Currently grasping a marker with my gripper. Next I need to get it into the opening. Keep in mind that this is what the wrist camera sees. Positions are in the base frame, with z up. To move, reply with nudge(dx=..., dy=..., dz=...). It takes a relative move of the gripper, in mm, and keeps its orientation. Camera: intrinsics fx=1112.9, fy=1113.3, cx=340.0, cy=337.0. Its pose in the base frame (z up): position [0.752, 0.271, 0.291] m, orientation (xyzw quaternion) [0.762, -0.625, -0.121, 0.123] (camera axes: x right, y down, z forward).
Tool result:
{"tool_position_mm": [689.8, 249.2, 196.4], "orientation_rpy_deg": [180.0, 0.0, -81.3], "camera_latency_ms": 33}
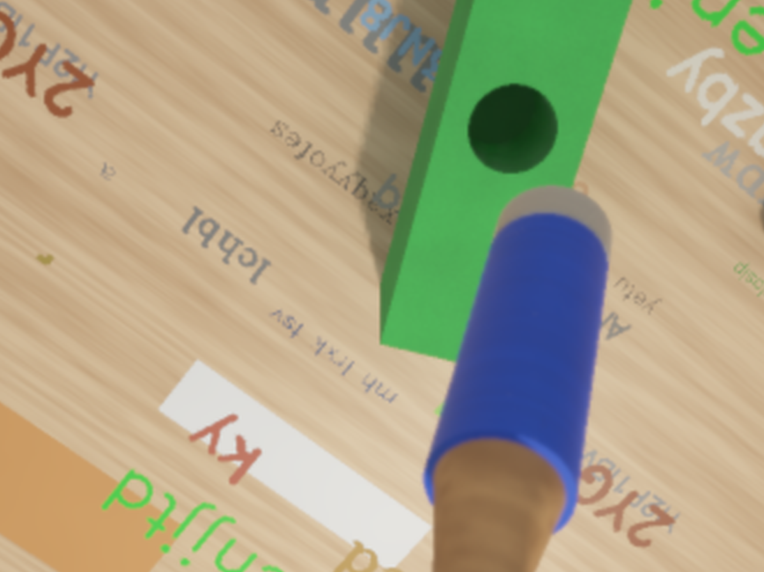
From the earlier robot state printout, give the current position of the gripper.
[689.8, 249.2, 196.4]
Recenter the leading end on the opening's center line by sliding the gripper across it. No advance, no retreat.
nudge(dx=4.3, dy=-1.2, dz=0.0)
